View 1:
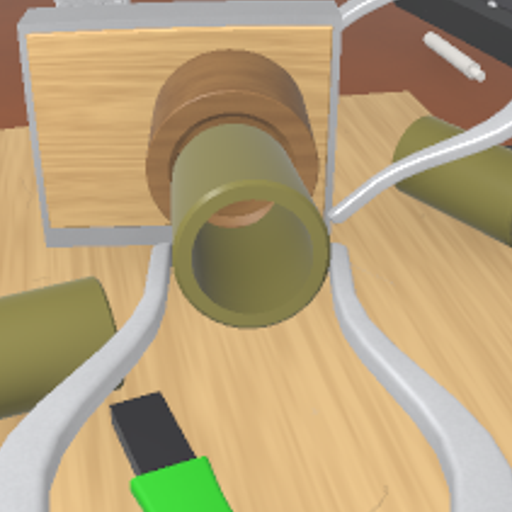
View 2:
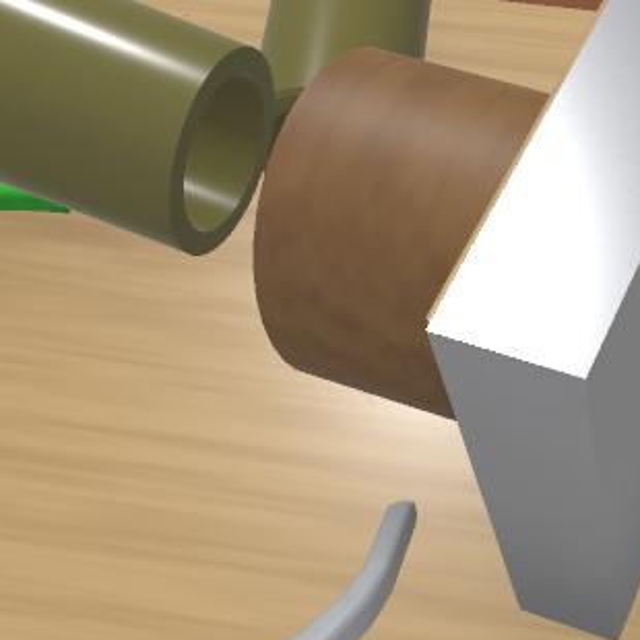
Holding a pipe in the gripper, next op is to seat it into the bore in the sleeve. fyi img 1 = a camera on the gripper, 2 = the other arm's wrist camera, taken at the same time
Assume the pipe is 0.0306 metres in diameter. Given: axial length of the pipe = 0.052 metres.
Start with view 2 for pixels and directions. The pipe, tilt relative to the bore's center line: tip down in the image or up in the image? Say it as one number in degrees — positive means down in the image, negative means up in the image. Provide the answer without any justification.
5.0
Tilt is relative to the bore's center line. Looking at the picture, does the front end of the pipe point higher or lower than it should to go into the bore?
lower
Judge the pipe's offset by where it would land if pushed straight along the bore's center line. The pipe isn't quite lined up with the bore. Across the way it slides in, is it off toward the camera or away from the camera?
toward
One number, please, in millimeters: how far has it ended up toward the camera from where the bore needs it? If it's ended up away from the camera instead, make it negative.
+4.8 mm
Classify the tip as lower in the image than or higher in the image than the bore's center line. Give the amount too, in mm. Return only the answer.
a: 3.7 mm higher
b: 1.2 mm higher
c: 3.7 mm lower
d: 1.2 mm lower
a
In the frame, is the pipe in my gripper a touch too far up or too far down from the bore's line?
up
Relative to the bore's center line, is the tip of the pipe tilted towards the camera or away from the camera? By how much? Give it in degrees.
Away, 11.9°
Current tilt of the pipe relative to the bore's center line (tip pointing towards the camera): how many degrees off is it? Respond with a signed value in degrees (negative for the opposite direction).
-11.9
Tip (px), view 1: (233, 183)
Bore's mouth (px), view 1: (232, 171)
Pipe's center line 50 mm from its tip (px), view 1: (251, 254)
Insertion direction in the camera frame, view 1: [-0.04, -0.53, 0.85]
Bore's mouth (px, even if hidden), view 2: (349, 217)
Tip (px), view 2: (225, 154)
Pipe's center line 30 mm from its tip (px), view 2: (22, 75)
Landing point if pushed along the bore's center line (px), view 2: (338, 186)
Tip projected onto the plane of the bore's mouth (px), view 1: (231, 151)
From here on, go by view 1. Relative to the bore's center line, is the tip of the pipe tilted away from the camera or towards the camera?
Away
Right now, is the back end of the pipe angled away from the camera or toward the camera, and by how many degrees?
Toward the camera, 12.5 degrees
